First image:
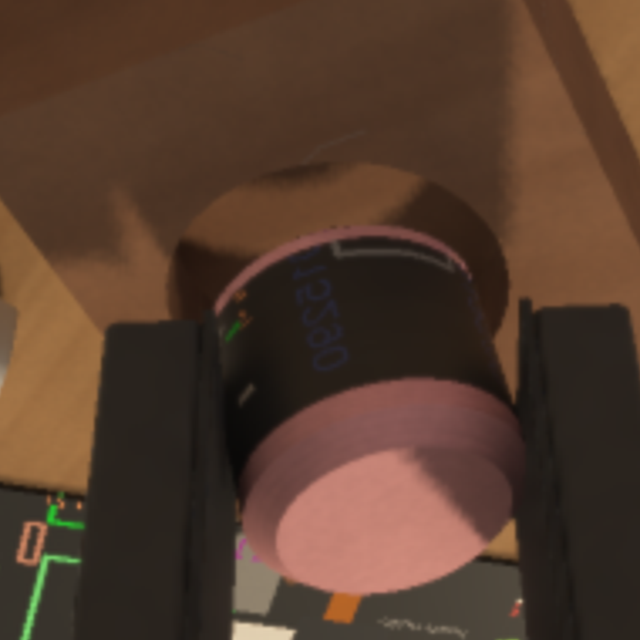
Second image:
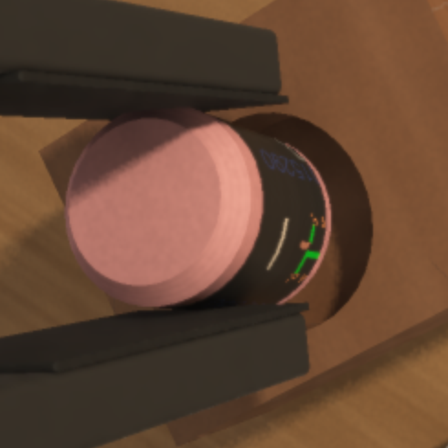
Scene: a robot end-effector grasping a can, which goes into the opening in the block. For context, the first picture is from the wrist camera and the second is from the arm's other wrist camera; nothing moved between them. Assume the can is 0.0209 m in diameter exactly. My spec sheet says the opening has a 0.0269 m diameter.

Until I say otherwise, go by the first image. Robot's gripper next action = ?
Tilt the can's tail end 10° left and 5° toward the camera, pivoting on its leading end. Then slide it straight in.
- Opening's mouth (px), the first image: (338, 295)
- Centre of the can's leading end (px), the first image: (337, 303)
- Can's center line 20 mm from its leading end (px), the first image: (392, 511)
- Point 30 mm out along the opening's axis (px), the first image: (344, 602)
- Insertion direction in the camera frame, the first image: [-0.05, -0.64, 0.76]
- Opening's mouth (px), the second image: (272, 224)
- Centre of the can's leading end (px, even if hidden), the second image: (257, 226)
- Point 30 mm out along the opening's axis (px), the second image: (80, 244)
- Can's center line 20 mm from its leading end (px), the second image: (150, 202)
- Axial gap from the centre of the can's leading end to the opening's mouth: 2 mm
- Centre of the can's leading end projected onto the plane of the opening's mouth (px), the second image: (266, 225)
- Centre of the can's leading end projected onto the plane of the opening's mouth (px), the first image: (337, 287)

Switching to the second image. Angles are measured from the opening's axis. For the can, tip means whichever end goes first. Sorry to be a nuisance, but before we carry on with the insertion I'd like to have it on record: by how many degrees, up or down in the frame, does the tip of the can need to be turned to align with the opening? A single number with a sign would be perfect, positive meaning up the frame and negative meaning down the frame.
+10°

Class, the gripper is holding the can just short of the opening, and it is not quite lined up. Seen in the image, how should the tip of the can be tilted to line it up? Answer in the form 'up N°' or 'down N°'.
up 10°
